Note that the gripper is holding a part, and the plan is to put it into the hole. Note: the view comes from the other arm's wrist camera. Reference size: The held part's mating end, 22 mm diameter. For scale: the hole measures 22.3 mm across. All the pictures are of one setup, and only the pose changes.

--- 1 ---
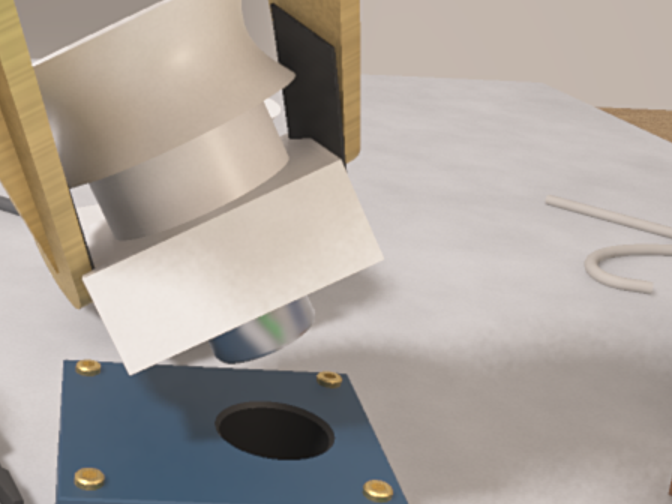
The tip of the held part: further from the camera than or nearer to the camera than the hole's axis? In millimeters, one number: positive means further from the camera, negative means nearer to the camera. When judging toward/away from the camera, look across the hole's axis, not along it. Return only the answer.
6.4
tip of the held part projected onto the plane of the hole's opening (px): (257, 412)

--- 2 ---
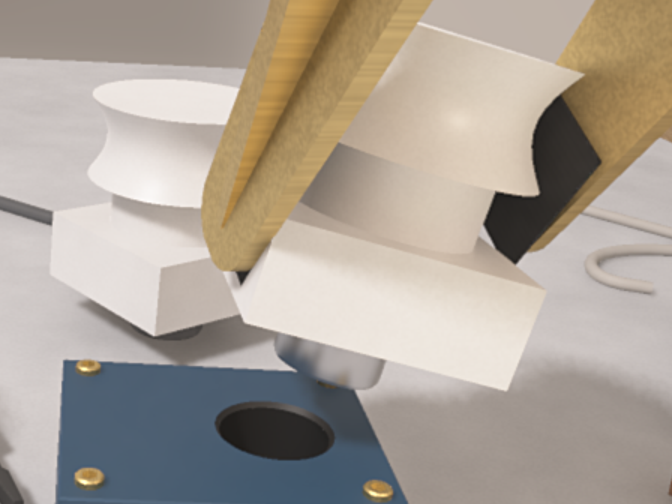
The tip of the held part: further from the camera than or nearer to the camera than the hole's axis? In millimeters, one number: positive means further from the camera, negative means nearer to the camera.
4.9
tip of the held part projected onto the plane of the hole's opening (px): (316, 424)

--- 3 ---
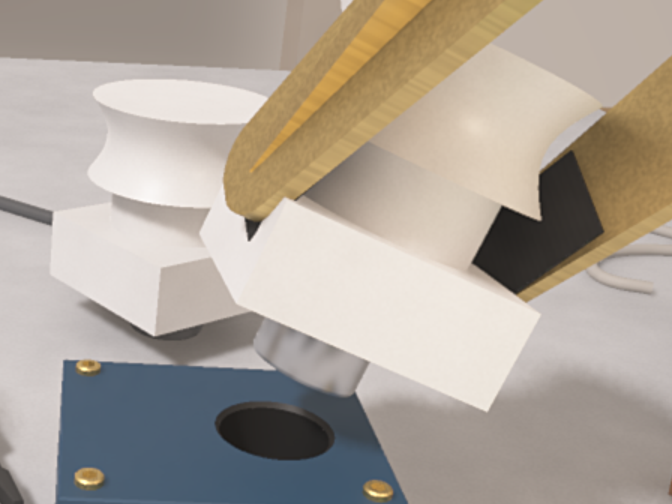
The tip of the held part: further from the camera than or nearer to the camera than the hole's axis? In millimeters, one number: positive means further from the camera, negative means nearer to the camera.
-0.5
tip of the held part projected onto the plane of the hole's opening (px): (292, 433)

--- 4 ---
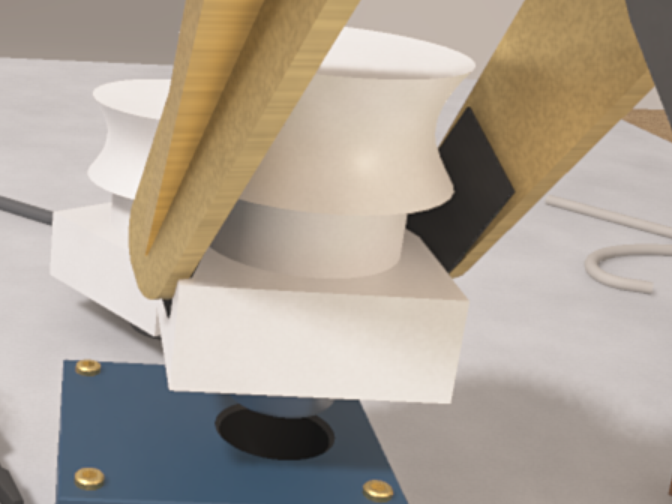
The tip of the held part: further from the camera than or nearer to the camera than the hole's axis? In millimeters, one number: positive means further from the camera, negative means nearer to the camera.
0.0
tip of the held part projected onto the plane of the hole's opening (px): (274, 429)

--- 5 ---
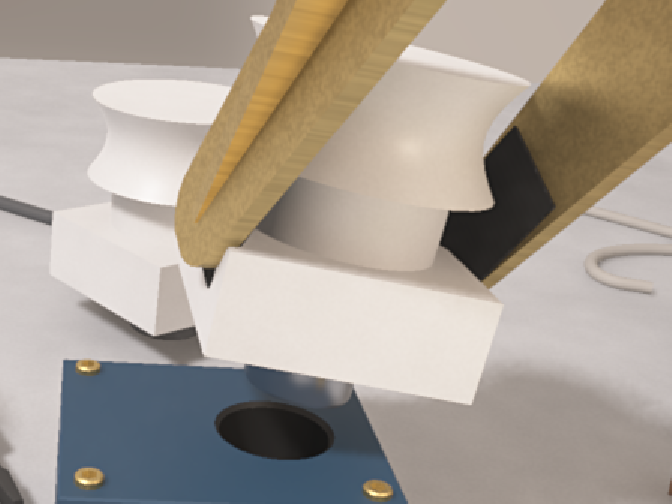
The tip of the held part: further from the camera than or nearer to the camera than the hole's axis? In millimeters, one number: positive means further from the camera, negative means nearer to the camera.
4.2
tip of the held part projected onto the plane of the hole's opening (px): (291, 422)
